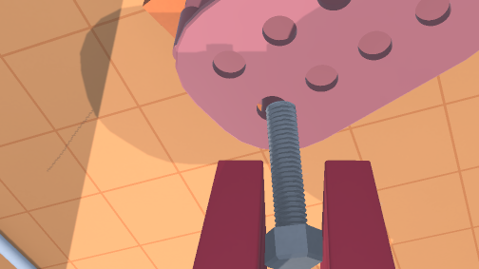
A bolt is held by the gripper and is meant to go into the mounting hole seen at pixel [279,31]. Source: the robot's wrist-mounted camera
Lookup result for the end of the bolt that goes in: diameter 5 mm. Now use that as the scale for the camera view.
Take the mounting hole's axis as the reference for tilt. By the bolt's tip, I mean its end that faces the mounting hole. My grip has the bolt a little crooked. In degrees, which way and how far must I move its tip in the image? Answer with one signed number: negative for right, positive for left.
-4.5°
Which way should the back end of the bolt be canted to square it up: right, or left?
It should be canted left.
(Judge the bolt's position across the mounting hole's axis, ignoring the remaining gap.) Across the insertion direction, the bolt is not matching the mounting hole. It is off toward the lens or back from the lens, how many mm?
Back from the lens, 4.4 mm.
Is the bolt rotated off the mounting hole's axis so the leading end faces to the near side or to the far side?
Near side
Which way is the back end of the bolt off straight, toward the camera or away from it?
Away from the camera, by 23.3°.
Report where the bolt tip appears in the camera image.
[280, 107]
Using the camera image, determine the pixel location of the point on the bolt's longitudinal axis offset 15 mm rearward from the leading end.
[288, 194]
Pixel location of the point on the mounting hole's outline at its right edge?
[297, 31]
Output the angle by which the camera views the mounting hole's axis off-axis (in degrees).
31.4°
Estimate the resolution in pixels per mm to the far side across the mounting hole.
5.0
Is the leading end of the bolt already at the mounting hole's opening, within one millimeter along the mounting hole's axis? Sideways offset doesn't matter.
No
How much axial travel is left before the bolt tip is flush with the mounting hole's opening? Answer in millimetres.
16.2 mm
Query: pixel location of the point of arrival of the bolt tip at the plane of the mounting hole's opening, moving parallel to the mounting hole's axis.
[280, 52]
